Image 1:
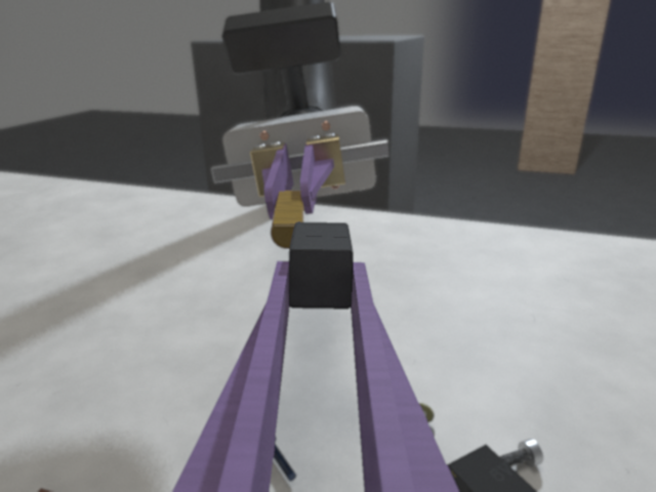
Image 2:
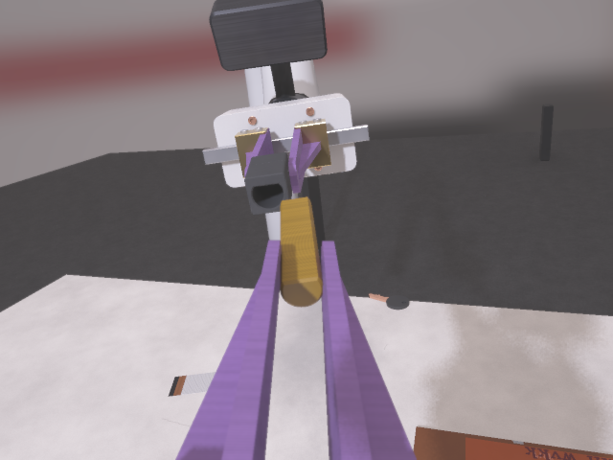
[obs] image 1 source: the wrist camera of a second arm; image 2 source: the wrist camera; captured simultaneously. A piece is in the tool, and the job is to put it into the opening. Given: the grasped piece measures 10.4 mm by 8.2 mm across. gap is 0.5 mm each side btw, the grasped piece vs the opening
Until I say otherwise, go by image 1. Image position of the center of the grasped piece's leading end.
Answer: (287, 233)
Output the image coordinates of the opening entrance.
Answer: (321, 247)
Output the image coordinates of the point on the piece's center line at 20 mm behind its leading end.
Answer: (288, 216)
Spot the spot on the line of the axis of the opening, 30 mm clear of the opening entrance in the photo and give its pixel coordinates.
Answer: (321, 219)
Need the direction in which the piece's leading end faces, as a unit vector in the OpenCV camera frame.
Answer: [0.05, 0.31, -0.95]
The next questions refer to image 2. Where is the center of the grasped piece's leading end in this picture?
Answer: (295, 206)
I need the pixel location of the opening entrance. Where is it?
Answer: (267, 194)
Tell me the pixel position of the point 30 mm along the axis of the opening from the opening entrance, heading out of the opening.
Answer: (260, 233)
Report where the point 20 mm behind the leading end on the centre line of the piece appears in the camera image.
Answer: (297, 233)
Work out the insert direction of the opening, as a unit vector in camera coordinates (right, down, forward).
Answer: [-0.01, -0.46, 0.89]
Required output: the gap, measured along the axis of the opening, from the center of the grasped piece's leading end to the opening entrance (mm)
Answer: 13.1
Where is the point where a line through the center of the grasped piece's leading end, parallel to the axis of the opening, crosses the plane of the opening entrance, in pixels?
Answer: (296, 190)
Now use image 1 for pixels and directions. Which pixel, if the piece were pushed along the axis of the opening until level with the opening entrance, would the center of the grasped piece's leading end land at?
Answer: (283, 247)
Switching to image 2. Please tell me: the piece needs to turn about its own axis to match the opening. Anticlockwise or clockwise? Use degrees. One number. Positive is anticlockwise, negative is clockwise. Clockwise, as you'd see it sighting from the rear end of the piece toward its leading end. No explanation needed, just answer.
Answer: 0.8
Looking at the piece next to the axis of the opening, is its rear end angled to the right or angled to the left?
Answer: right
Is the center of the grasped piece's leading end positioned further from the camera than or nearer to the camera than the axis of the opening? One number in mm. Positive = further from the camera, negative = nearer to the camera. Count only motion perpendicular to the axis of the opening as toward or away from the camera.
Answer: -2.7
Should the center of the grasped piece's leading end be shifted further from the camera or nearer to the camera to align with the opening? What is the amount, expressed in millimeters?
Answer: 2.7 mm further
